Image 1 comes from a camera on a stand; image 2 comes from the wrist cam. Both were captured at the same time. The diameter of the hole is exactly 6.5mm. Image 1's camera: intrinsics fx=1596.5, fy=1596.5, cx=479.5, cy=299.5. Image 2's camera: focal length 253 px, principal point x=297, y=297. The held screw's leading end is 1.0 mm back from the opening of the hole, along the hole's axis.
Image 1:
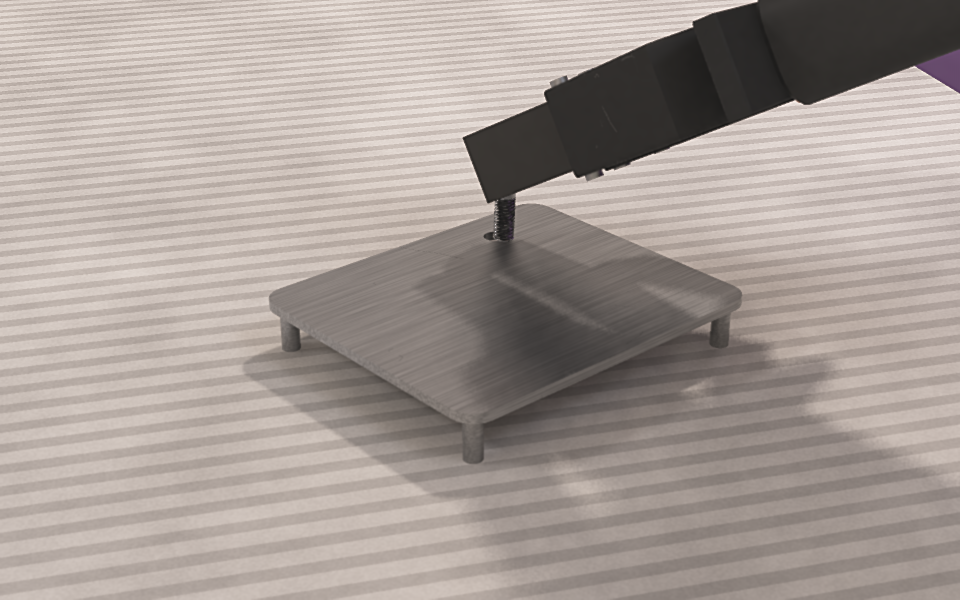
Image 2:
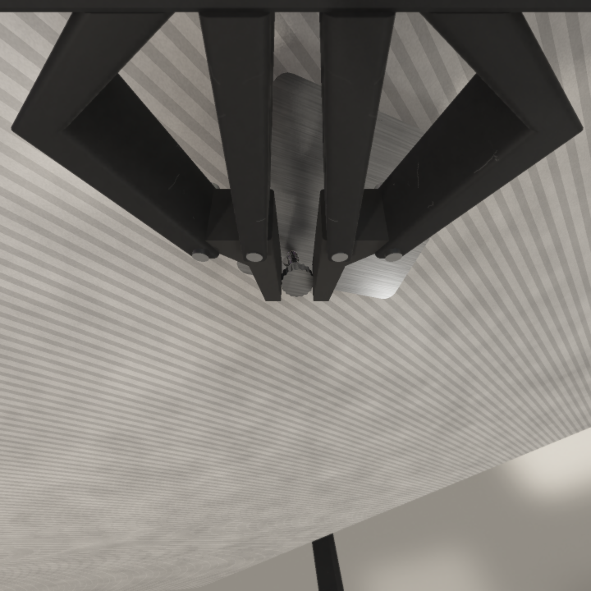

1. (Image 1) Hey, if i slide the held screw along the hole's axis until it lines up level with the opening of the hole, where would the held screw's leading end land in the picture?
x=503, y=241

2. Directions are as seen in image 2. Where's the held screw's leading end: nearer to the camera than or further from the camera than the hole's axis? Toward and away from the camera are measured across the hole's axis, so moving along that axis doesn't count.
Nearer

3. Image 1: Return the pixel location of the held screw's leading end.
x=503, y=237

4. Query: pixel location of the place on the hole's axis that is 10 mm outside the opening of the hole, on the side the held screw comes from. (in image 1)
x=495, y=203

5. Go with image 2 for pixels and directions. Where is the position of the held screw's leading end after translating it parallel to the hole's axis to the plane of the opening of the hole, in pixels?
x=292, y=254

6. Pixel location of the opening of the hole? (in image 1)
x=495, y=236

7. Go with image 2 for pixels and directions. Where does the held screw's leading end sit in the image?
x=292, y=255

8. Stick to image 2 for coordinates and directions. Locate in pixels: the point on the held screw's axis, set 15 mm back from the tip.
x=295, y=270

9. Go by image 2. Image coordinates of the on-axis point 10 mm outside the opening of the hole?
x=291, y=271

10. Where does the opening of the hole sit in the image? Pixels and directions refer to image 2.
x=288, y=261

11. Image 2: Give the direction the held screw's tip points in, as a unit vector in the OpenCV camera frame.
[-0.11, -0.59, 0.80]

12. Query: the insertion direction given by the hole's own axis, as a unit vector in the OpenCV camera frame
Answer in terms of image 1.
[0.00, 0.90, 0.44]

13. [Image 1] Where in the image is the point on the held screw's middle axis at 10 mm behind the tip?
x=504, y=204

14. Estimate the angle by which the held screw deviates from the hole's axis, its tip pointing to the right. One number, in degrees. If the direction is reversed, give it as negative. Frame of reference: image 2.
2
